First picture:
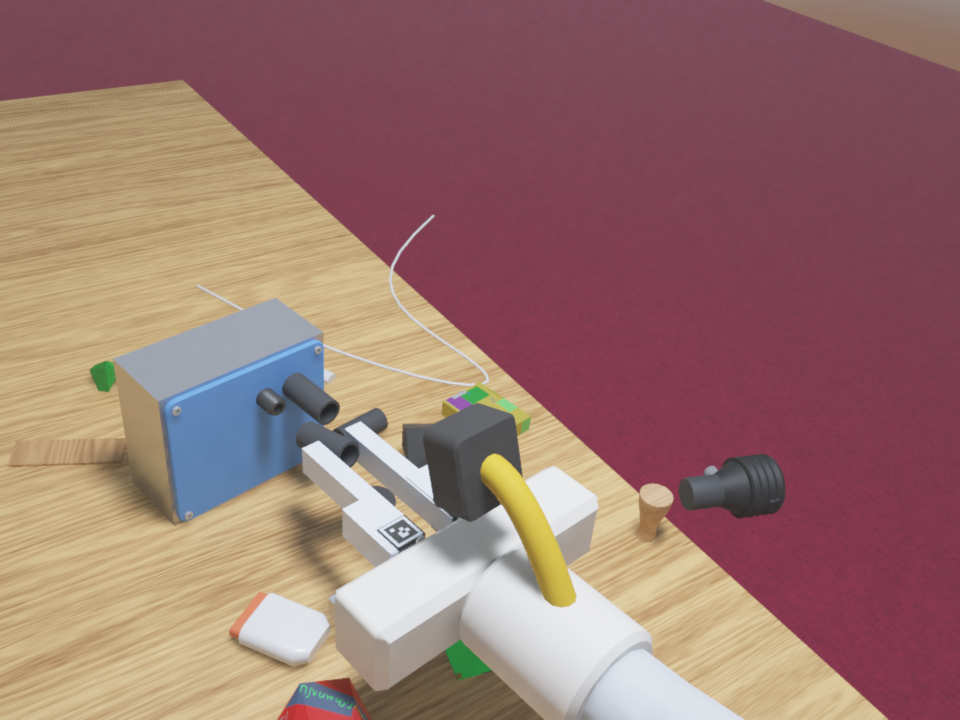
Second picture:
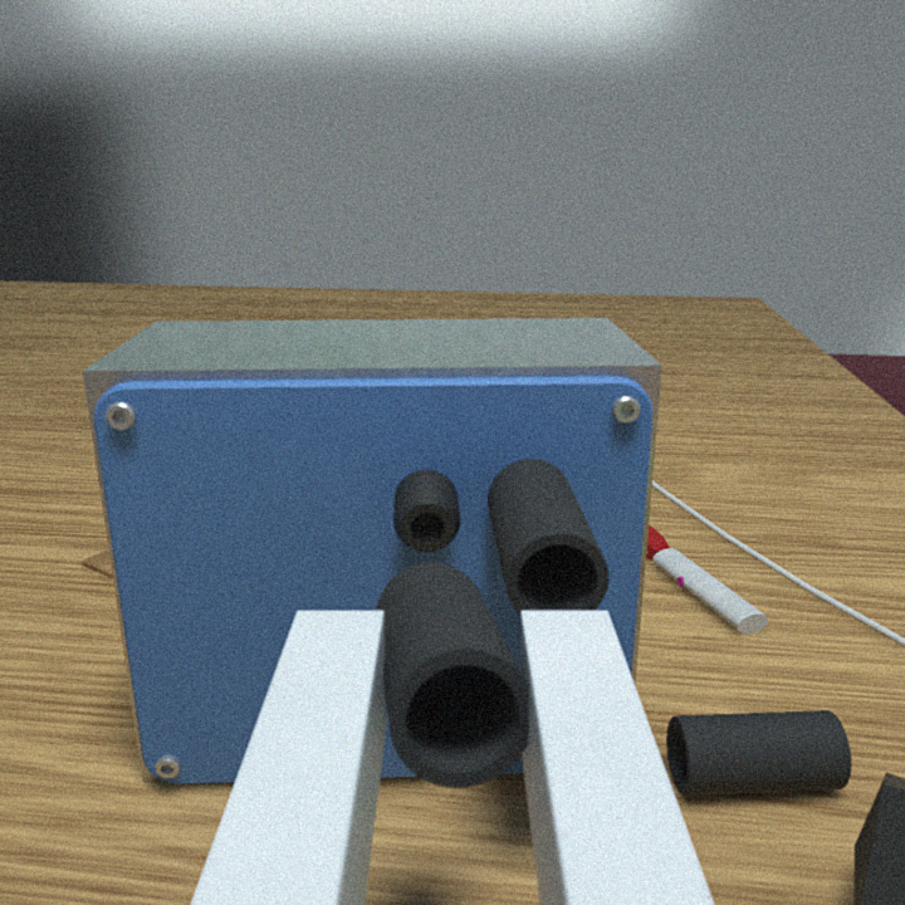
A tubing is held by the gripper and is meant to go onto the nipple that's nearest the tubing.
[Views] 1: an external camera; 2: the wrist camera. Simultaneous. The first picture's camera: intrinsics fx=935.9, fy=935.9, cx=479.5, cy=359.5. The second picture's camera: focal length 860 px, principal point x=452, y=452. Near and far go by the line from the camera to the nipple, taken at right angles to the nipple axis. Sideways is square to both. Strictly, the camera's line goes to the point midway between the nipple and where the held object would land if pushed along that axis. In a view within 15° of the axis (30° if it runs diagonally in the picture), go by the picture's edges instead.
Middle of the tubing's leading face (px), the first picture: x=306, y=434
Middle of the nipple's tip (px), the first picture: x=278, y=408
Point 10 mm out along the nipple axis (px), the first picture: x=288, y=417
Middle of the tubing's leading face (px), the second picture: x=430, y=614
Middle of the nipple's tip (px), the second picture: x=427, y=528
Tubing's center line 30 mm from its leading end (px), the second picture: x=457, y=703
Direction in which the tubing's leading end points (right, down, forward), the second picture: [-0.13, -0.15, 0.98]
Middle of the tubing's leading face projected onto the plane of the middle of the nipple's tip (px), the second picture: x=426, y=537
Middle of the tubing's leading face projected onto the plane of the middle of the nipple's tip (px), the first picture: x=278, y=411
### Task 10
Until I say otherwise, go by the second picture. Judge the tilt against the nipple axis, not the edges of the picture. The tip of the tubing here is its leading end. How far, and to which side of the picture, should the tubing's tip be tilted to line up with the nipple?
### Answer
5° to the right
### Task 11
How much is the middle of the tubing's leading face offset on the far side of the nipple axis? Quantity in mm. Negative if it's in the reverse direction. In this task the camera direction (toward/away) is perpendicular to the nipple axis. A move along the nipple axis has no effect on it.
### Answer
1.8
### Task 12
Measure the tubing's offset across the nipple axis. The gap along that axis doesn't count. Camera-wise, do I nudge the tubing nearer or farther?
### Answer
nearer
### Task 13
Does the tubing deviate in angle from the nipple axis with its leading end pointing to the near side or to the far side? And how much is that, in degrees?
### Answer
Far side, 10°
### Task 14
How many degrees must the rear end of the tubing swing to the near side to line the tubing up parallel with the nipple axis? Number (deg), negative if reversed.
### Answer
-10
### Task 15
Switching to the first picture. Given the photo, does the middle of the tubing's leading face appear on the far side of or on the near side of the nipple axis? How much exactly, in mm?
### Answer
Far side, 1.4 mm
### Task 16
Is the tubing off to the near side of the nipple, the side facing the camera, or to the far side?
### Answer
far
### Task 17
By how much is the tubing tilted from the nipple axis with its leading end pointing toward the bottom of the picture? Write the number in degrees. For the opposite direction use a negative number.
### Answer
10
